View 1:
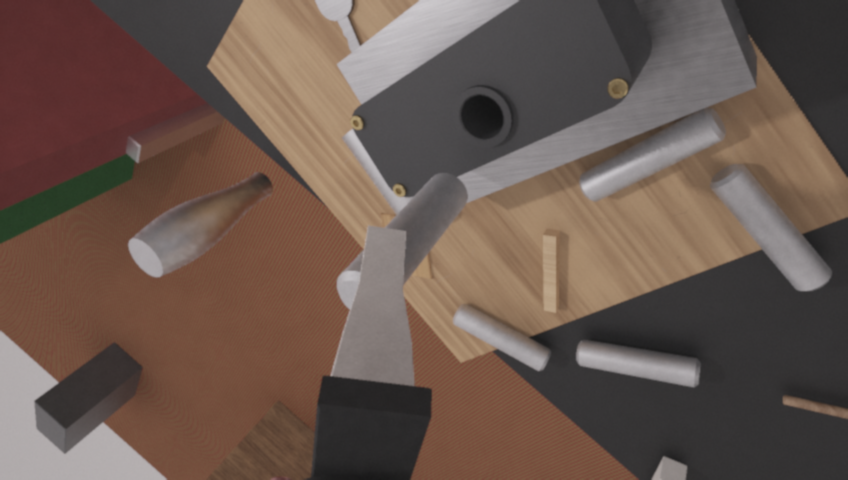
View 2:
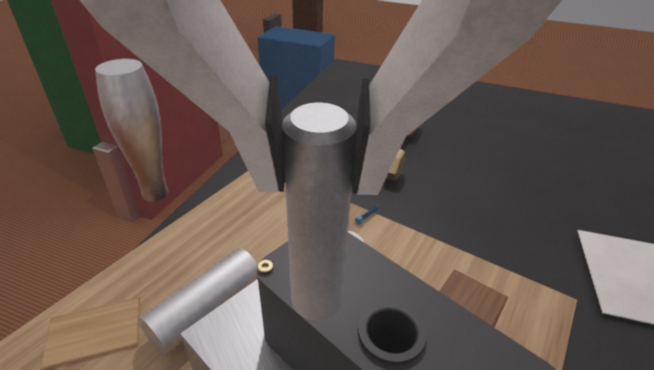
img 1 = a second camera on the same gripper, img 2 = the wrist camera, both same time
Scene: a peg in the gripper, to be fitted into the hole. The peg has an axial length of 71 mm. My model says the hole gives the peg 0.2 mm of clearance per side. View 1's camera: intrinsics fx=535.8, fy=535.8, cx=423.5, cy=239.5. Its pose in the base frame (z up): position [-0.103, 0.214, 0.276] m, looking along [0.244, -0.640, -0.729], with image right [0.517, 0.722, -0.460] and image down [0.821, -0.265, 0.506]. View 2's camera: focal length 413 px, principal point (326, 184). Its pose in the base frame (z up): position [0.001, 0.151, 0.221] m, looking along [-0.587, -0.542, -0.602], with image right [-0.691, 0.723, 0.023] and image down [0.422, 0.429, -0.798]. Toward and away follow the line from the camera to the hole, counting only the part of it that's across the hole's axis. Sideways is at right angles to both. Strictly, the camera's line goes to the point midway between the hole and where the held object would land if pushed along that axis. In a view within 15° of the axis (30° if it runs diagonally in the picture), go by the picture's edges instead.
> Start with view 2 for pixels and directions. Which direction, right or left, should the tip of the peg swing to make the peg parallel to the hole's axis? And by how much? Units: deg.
Right, 0.4°

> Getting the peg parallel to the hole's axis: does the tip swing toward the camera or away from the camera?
Toward

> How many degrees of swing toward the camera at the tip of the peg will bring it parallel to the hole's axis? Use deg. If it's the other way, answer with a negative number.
2.4
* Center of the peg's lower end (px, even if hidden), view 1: (449, 190)
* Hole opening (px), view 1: (481, 118)
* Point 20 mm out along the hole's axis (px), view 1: (459, 137)
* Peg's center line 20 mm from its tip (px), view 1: (428, 215)
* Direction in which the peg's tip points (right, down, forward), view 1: [0.42, -0.52, 0.74]
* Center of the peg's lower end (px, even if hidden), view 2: (316, 301)
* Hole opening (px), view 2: (392, 329)
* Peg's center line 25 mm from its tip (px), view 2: (317, 251)
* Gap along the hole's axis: 14.0 mm
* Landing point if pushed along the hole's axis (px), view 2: (316, 325)
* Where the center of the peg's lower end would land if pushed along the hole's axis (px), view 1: (463, 175)

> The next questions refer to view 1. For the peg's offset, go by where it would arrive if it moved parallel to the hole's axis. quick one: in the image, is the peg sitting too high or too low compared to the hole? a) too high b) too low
b

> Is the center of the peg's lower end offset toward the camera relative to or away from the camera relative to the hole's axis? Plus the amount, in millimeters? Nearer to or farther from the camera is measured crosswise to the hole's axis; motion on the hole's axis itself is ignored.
Away, 24.3 mm

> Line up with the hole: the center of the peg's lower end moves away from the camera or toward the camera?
Toward
